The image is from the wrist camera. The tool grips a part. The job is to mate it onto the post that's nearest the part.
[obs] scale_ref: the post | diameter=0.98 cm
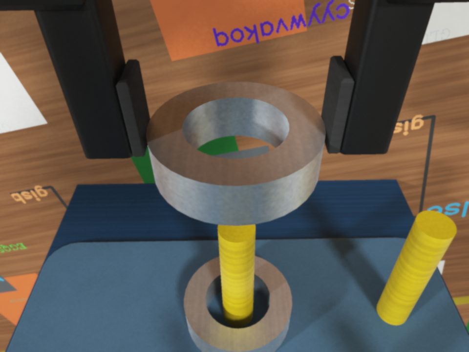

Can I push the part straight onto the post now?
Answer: Yes. It's lined up and straight, so push it straight on.

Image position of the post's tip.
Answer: (236,227)

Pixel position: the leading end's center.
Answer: (236,164)

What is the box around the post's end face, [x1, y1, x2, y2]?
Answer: [217, 213, 255, 242]

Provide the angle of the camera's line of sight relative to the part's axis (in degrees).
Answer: 50°

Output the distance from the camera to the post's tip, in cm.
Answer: 10.0 cm

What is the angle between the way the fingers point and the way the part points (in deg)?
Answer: 0°

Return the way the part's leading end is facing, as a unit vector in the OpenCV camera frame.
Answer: [0.02, 0.74, 0.67]

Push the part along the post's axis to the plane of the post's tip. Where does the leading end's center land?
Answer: (237,237)

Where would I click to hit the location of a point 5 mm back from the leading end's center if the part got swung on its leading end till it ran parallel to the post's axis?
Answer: (236,145)

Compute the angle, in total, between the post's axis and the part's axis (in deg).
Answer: 0°
